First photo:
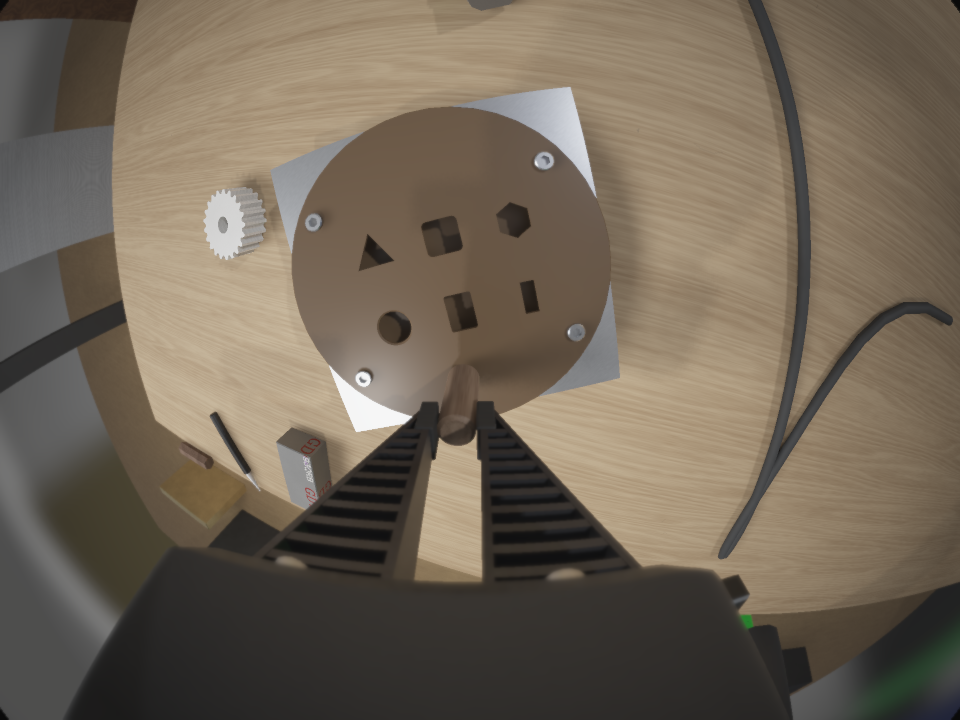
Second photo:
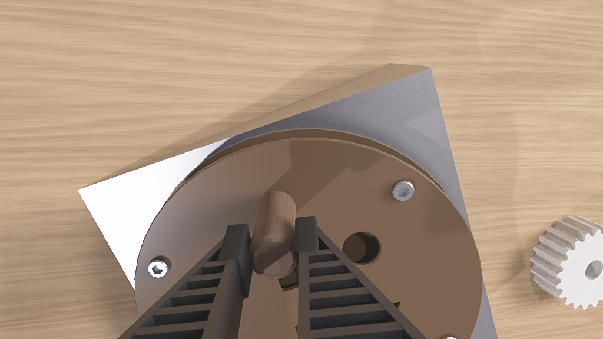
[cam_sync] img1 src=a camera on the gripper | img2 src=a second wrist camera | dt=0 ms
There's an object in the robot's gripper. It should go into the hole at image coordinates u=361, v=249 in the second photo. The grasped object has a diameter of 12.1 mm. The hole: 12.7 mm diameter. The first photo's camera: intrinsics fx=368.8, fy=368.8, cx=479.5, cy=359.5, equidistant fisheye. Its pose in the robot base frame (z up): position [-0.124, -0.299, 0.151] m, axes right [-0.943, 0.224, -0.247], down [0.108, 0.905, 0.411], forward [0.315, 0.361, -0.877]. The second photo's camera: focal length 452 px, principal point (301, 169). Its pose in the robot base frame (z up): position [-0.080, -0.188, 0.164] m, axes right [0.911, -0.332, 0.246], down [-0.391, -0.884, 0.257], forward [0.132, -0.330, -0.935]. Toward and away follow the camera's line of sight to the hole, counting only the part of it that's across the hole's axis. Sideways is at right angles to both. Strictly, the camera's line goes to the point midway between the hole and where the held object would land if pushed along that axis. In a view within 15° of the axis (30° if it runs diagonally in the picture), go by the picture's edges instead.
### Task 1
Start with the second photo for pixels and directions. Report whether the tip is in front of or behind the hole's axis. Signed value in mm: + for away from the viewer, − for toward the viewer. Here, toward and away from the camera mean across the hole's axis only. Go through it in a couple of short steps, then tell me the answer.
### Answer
The second photo: tip at (276, 207), hole at (361, 249)
The first photo: tip at (463, 376), hole at (394, 327)
Let g be the gap along the axis, d the offset away from the second photo's camera, and s the offset to the right in the second photo
s ≈ -26.2 mm
In the second photo it looks -18.7 mm out along the axis: 0.52 g + 0.84 d + 0.14 s = -18.7
In the first photo it looks -0.6 mm out along the axis: 0.36 g - 0.74 d + 0.57 s = -0.6
Solving: g = 1.3 mm, d = -18.7 mm
Final answer: -18.7
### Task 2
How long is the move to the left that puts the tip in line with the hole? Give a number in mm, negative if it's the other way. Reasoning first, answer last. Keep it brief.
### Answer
Tip at (276, 207), hole at (361, 249)
Gap along the axis ≈ 1.5 mm
Pushed straight in, it lands at (277, 205)
Its miss has a component of 80.1 px to the left
Scale that way ≈ 3.05 px/mm
Offset = 80.1 / 3.05 = 26.3 mm
Final answer: -26.3
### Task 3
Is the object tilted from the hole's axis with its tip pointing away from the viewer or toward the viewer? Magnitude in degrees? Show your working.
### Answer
If it were straight, the object would be seen about 25° from end-on
It's seen about 21° from end-on
Its rear end leans 25 - 21 = 4° toward the viewer, so its tip points away from the viewer
Final answer: Away, 4°
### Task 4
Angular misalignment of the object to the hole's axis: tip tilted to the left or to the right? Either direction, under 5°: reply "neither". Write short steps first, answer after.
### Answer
Tip at (276, 207)
30 mm back along its center line: (273, 249)
If it were straight, that would be at (271, 257)
The difference has a component of 3.8 px to the right
At about 3.91 px/mm, that's 3.8 / 3.91 = 1.0 mm
Its rear end leans asin(1.0 / 30) = 2° that way, so its tip points to the left
Final answer: neither
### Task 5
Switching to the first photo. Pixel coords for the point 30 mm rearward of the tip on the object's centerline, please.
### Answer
(457, 422)
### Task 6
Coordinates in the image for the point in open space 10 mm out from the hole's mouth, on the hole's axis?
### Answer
(388, 336)
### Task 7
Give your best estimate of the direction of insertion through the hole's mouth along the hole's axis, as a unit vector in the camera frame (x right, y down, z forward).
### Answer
[0.00, -0.37, 0.93]
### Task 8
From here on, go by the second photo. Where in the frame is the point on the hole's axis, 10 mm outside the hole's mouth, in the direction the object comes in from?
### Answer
(365, 266)
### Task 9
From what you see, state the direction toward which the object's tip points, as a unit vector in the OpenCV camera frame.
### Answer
[-0.03, -0.27, 0.96]
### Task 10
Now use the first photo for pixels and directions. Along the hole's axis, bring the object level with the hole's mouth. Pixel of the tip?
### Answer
(464, 375)
